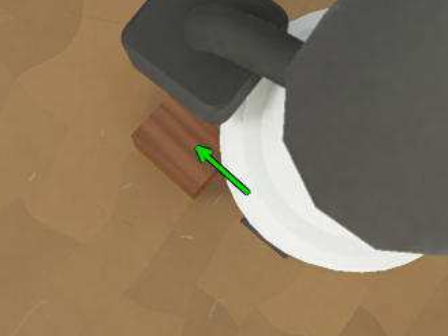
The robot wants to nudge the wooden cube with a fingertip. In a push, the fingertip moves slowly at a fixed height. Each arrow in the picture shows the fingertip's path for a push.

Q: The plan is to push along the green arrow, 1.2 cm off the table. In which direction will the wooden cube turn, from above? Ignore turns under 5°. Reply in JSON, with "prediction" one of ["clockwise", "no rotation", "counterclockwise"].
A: {"prediction": "no rotation"}
